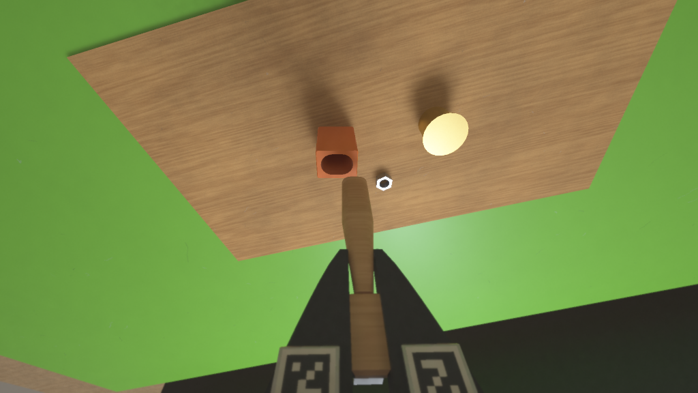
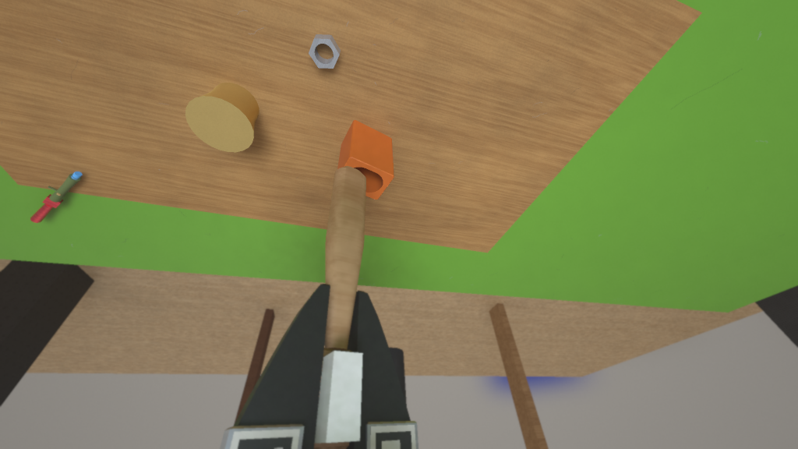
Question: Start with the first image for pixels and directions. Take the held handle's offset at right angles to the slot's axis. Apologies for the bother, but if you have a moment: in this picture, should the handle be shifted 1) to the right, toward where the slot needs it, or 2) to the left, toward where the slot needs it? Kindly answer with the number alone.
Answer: 2
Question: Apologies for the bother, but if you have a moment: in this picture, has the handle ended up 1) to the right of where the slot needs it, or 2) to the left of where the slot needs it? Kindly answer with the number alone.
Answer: 1
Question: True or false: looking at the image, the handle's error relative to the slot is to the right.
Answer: True
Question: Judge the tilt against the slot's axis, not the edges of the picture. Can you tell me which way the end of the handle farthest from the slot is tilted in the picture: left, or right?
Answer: Left
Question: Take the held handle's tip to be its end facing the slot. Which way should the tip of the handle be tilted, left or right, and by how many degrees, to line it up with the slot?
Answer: Left, 1.6 degrees
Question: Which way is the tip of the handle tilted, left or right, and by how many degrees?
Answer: Right, 1.6 degrees
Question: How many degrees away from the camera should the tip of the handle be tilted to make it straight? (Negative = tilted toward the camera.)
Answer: -4.3°
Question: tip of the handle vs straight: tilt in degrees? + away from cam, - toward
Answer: +4.3°
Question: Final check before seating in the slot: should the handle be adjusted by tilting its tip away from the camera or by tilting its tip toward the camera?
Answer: It should be adjusted by tilting its tip 4.3° toward the camera.
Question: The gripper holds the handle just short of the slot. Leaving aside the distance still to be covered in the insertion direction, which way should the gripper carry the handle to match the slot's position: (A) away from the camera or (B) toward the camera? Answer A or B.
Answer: B
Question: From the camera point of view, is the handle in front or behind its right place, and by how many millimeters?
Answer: Behind, 8.5 mm
